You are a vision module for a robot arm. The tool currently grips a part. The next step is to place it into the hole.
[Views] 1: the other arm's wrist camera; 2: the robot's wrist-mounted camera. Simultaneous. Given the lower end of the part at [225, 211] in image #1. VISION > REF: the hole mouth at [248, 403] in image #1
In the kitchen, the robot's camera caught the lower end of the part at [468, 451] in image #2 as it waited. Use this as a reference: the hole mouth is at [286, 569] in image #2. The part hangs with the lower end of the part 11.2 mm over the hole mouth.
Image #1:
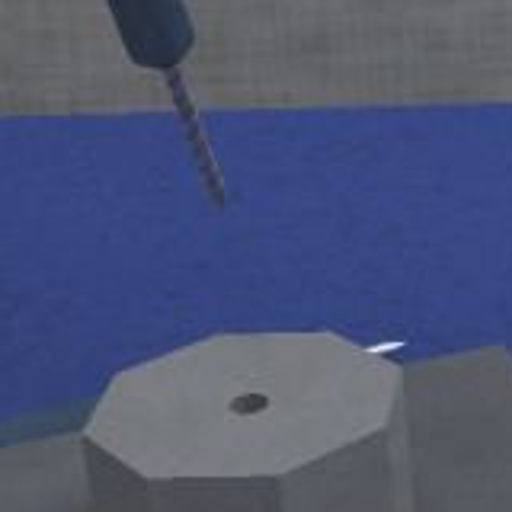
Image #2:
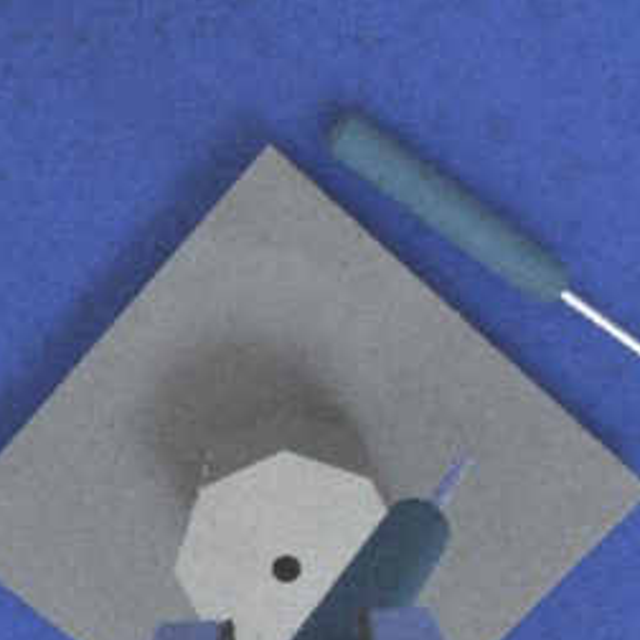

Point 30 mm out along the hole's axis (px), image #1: [222, 175]
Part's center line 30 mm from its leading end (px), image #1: [161, 44]
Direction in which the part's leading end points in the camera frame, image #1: [0.19, 0.78, 0.60]
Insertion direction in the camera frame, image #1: [0.07, 0.96, 0.29]
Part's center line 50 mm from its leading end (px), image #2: [369, 600]
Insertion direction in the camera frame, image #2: [-0.01, -0.23, 0.97]
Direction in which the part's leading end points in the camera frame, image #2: [0.35, -0.27, 0.90]
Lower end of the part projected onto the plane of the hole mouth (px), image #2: [458, 431]
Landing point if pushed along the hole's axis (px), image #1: [233, 283]
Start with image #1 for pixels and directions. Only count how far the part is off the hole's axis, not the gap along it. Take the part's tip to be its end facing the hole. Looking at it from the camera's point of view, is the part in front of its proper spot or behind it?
behind
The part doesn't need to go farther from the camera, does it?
No, it doesn't.
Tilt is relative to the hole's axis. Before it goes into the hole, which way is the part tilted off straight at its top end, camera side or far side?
Camera side
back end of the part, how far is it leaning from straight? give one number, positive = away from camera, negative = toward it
-19°
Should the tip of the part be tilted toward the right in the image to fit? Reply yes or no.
no
